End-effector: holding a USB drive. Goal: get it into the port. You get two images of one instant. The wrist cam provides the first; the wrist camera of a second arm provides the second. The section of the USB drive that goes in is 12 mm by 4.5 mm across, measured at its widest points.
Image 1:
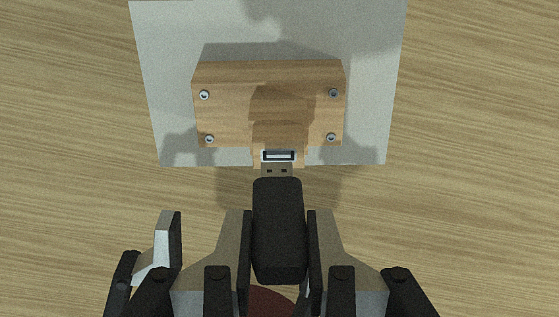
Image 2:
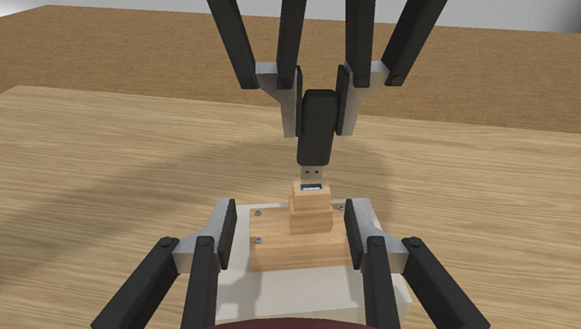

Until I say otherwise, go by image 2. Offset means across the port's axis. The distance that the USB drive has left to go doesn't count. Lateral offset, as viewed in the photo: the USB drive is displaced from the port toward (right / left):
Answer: Left
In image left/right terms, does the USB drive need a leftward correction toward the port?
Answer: No
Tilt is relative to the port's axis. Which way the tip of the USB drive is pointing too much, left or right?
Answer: It points too much to the left.
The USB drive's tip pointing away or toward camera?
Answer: away
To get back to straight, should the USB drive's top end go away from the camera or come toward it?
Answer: Away
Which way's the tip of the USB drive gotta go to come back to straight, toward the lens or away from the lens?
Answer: Toward
